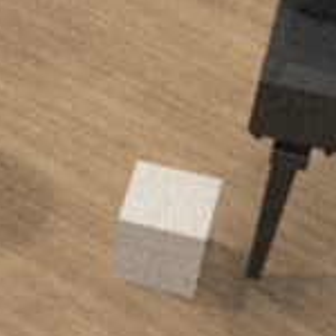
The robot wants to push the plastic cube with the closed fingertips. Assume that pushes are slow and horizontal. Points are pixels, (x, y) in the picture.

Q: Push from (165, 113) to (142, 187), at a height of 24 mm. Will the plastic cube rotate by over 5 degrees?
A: Yes.
